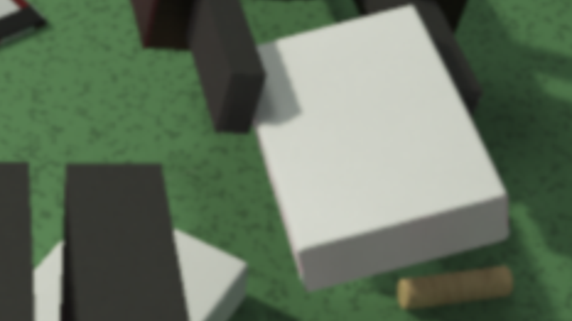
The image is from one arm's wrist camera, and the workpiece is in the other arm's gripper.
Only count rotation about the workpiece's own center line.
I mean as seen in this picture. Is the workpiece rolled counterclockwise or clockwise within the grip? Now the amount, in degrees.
Counterclockwise, 23°

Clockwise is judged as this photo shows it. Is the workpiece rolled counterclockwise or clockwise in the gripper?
Counterclockwise
